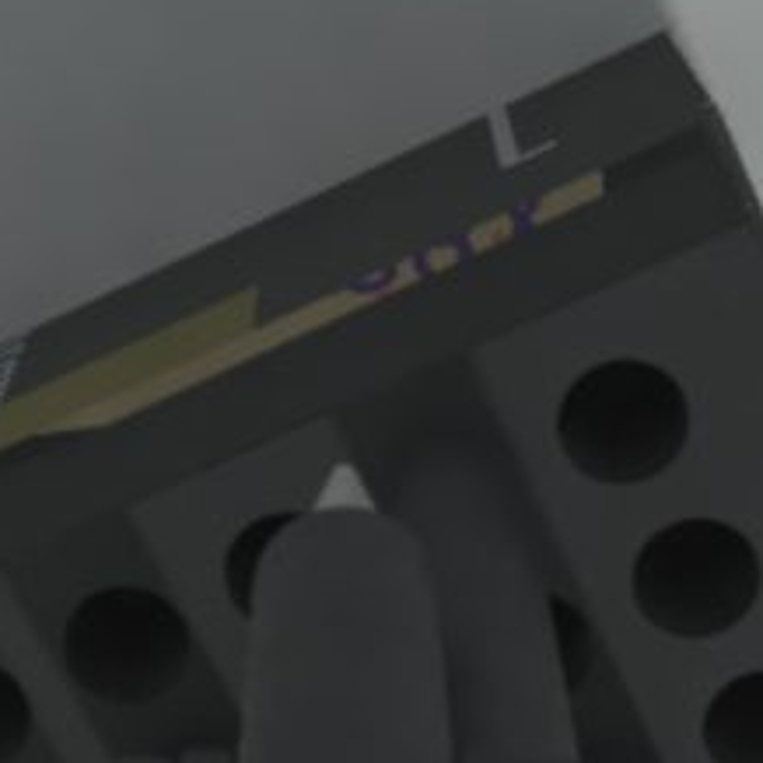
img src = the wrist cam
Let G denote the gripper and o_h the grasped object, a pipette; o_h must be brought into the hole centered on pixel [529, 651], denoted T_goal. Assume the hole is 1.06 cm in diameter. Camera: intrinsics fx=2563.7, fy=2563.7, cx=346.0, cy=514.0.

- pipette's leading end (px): [343, 475]
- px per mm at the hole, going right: 12.1
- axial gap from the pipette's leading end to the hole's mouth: 18.1 mm
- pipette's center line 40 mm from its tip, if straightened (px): [343, 705]
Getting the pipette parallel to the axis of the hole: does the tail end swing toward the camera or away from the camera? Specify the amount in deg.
0°
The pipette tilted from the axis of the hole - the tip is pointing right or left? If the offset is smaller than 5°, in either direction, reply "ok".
ok
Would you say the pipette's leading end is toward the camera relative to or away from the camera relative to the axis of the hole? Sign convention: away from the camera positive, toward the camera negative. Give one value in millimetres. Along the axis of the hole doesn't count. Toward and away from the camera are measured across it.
-23.2
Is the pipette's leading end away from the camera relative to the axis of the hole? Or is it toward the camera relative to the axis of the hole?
toward
